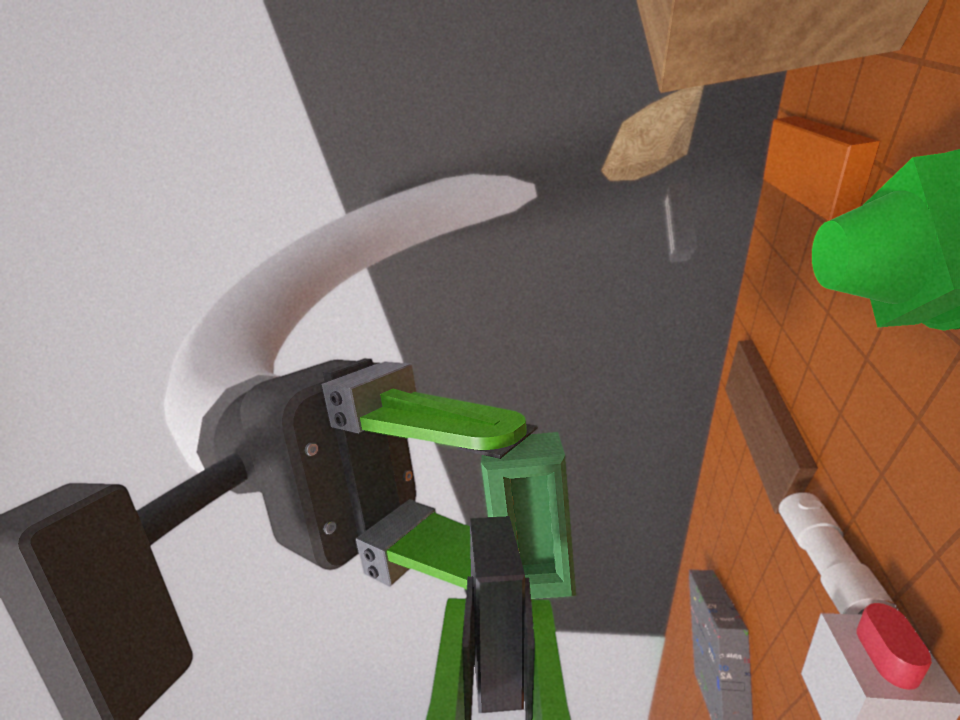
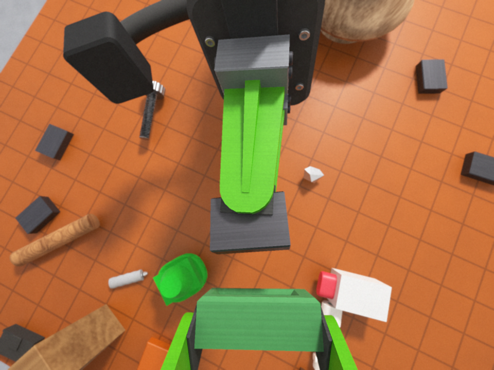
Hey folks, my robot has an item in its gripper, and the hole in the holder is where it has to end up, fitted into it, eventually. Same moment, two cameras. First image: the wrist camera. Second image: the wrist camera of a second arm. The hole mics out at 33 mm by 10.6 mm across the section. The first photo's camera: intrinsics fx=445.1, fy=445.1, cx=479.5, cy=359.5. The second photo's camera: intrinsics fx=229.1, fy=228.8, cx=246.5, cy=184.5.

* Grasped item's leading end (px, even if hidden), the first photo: (490, 573)
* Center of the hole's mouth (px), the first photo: (534, 531)
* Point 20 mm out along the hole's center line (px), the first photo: (540, 581)
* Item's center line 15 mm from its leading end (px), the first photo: (496, 618)
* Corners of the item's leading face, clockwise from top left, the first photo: (472, 519), (506, 517), (506, 625), (474, 627)
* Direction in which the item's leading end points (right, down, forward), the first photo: [-0.07, -0.19, 0.98]
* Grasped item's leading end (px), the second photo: (251, 251)
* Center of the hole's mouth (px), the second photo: (254, 291)
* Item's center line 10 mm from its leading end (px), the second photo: (249, 226)
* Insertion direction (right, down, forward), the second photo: [-0.01, 0.96, -0.27]
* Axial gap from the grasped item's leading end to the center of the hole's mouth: 17.5 mm
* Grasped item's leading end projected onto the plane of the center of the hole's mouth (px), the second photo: (251, 297)
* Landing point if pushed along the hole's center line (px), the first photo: (491, 530)
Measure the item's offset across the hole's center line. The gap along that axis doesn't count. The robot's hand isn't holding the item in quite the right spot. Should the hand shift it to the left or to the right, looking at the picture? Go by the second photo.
It should shift it to the right.
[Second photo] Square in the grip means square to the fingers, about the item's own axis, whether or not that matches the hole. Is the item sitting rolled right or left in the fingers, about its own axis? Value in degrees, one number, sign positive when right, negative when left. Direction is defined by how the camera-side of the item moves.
0
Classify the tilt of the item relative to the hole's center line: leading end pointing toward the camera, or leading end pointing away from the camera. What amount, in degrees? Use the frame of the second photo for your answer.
Toward, 7 deg
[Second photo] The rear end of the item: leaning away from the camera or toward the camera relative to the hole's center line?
Away
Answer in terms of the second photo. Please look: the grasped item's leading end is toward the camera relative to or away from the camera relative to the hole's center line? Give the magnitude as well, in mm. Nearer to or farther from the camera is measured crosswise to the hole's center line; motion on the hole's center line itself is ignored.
Toward, 12.4 mm
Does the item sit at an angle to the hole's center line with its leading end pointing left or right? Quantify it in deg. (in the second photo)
Right, 3 deg
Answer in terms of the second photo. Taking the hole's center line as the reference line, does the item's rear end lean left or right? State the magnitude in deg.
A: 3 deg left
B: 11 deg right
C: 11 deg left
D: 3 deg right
A
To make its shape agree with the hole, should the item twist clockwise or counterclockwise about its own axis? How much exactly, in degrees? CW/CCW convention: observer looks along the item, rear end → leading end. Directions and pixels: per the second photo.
Counterclockwise, 6 deg
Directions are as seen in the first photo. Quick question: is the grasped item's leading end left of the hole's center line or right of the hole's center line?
Left
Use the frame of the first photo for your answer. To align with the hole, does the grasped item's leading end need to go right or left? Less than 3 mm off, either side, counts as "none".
Right
